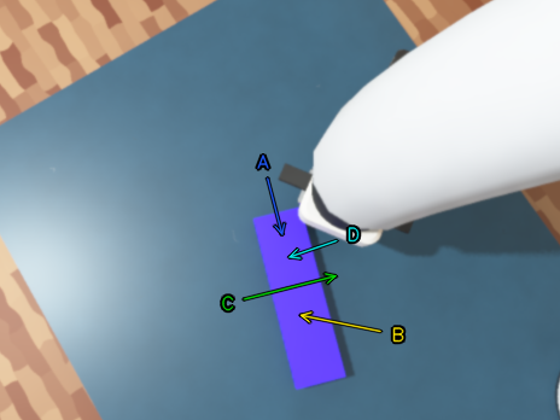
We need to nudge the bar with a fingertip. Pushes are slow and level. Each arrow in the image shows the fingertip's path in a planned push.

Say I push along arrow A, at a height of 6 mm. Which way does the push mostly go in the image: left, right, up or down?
down

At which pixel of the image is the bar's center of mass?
(297, 295)

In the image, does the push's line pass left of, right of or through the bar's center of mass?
Through it

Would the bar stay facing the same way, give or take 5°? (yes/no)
yes
